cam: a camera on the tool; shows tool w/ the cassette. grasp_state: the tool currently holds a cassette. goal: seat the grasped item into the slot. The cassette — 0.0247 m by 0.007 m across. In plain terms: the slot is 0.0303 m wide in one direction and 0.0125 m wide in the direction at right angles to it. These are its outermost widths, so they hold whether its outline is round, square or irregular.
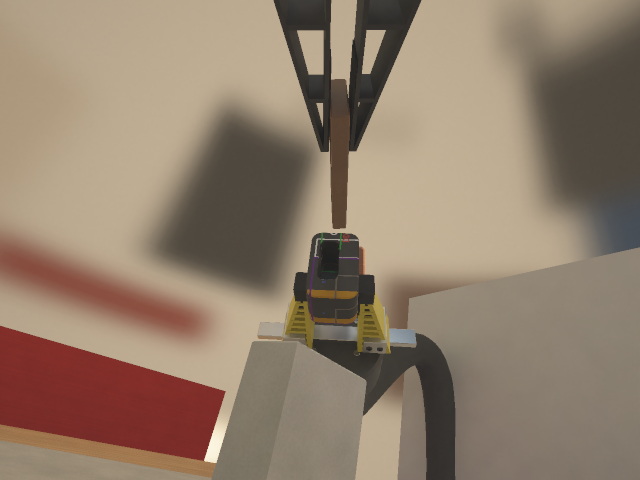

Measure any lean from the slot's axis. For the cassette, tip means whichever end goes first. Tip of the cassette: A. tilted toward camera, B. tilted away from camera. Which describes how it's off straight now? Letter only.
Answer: B

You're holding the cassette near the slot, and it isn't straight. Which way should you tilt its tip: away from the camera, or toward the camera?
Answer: toward

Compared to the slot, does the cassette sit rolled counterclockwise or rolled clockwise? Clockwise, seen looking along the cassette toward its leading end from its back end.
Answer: counterclockwise

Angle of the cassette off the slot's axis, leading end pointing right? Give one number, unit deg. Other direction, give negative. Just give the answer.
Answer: 0

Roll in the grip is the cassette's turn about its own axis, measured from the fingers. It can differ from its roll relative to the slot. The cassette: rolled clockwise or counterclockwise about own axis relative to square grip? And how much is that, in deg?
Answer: 0 degrees
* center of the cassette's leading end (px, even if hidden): (338, 210)
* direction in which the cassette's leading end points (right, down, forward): [0.04, 0.58, 0.82]
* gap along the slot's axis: 4.09 cm
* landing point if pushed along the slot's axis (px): (338, 259)
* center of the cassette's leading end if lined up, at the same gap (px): (326, 210)
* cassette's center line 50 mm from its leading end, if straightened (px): (337, 123)
